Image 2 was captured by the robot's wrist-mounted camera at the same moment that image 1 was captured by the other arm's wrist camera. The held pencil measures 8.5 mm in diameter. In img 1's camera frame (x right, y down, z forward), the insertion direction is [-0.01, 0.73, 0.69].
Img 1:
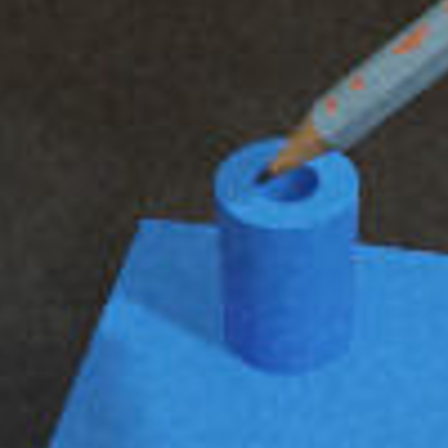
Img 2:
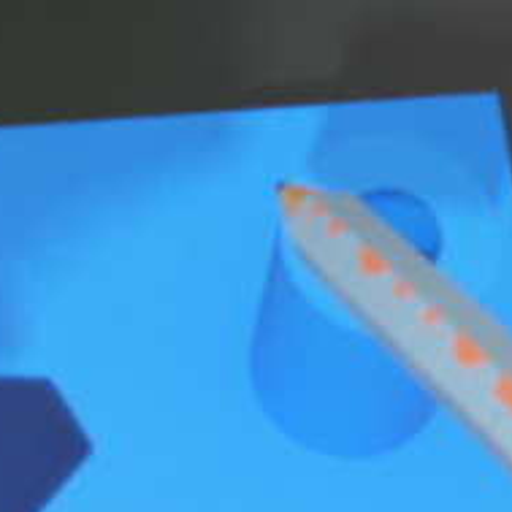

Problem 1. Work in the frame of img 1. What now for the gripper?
Swing the held pencil's top 44° left and 3° away from the camera, pivoting on its leading end. Shift the held pencil 4.7 mm right and 12.4 mm away from the camera. Then slide it straight in.
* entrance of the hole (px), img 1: (286, 181)
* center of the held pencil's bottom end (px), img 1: (257, 183)
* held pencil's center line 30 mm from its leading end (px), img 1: (399, 71)
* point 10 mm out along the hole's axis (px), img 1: (286, 134)
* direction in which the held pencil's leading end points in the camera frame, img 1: [-0.70, 0.51, 0.50]
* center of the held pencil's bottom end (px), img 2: (279, 185)
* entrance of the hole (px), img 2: (391, 235)
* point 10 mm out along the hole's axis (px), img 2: (406, 192)
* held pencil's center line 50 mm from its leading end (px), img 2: (452, 347)
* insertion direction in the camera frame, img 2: [-0.17, 0.24, 0.95]
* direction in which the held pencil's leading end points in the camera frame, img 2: [-0.35, -0.47, 0.81]
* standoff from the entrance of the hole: 9.8 mm
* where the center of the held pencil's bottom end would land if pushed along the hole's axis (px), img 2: (270, 229)
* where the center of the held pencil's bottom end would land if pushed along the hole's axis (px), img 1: (259, 230)
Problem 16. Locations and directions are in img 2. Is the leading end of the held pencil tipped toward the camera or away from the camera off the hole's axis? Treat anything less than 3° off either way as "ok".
away
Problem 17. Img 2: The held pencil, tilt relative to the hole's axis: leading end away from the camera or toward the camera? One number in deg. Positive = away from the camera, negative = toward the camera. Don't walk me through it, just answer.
39
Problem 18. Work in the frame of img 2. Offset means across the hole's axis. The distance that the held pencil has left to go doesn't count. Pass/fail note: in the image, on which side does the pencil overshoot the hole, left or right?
Left
